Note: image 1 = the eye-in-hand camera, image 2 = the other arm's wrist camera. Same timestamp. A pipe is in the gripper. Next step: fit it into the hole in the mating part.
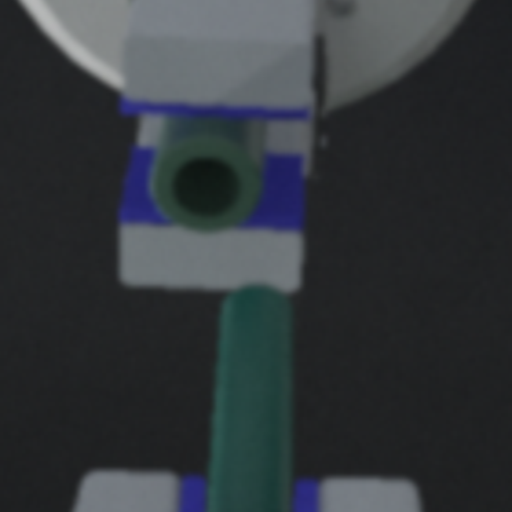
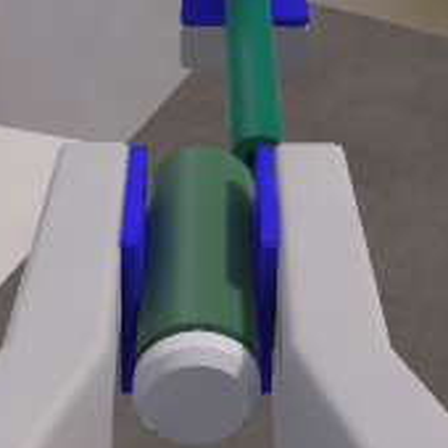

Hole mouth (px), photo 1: [206, 187]
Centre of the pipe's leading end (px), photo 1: [257, 313]
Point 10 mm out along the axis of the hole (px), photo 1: [200, 236]
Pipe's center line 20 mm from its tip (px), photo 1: [252, 435]
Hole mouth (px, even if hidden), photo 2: [201, 186]
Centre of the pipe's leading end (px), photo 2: [257, 158]
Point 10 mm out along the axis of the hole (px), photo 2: [202, 131]
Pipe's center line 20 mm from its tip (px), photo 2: [251, 66]
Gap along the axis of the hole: 12.6 mm
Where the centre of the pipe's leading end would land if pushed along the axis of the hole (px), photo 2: [260, 229]
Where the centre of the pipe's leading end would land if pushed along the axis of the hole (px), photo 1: [261, 246]
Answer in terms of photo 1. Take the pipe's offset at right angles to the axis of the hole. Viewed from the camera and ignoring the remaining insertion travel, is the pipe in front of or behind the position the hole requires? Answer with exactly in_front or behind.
behind
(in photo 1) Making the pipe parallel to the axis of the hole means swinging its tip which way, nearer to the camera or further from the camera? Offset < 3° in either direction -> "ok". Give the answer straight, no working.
ok
